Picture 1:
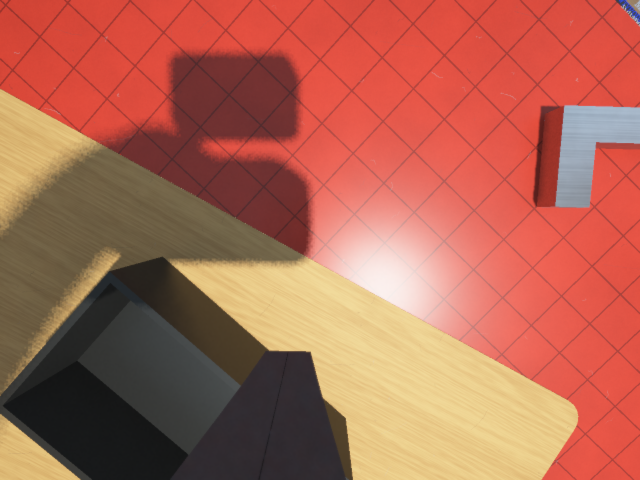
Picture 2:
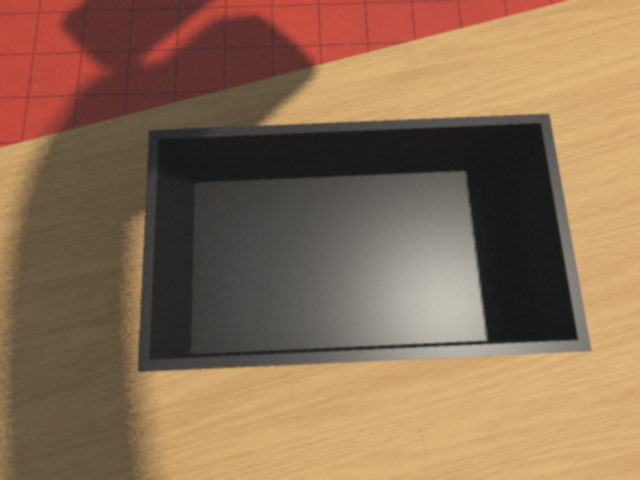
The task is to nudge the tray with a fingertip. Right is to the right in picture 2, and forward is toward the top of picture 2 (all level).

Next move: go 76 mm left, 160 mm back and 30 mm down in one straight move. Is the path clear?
Yes.
